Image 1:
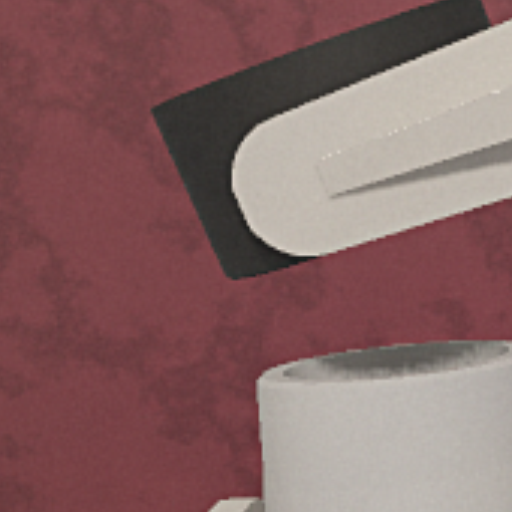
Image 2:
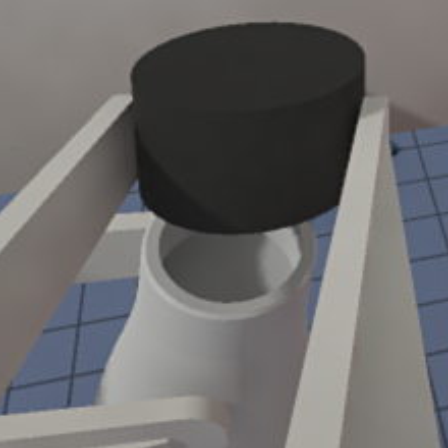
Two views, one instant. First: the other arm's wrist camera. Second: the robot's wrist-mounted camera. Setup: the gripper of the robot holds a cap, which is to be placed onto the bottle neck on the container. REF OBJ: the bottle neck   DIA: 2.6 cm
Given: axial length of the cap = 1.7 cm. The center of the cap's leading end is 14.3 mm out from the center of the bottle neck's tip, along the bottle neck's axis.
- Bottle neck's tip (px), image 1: (398, 359)
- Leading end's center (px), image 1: (388, 212)
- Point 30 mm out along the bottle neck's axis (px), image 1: (375, 50)
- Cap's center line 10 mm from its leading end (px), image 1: (348, 117)
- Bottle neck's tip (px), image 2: (232, 241)
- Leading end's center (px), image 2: (255, 171)
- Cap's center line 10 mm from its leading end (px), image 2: (253, 107)
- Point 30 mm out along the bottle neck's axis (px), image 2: (254, 88)
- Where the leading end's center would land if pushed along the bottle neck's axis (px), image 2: (245, 239)
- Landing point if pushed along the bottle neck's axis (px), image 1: (399, 357)
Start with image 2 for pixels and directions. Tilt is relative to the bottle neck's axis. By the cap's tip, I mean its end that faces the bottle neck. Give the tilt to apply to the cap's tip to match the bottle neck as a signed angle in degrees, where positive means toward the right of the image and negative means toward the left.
-10°
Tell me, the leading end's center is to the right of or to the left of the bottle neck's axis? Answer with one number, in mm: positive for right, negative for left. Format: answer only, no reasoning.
1.9
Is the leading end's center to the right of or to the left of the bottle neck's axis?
Right
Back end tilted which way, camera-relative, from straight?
Away from the camera.
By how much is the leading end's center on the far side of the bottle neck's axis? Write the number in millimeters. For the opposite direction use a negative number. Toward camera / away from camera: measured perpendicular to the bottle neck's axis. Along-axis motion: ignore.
0.5
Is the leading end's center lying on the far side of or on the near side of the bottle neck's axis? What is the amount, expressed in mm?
Far side, 0.5 mm
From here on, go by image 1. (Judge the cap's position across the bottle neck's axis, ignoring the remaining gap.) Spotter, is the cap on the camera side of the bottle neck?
No
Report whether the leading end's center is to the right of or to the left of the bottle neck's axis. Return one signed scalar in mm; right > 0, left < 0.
0.1
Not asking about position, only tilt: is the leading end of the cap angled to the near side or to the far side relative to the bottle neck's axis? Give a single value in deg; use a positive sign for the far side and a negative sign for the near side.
5
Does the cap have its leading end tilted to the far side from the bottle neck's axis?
Yes
